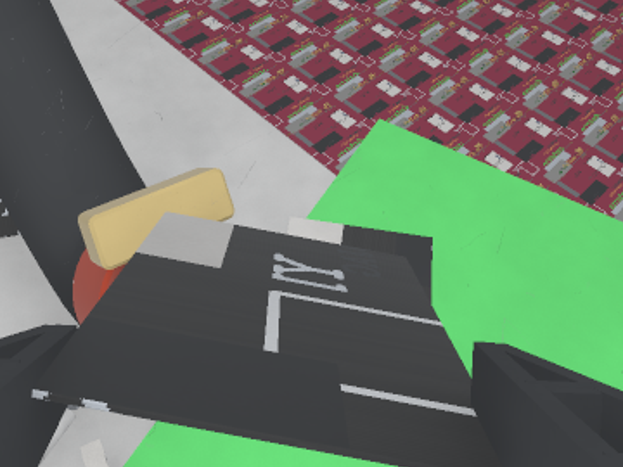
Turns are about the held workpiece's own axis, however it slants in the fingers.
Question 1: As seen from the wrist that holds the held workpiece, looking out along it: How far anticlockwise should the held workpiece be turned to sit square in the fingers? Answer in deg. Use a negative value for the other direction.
8.4
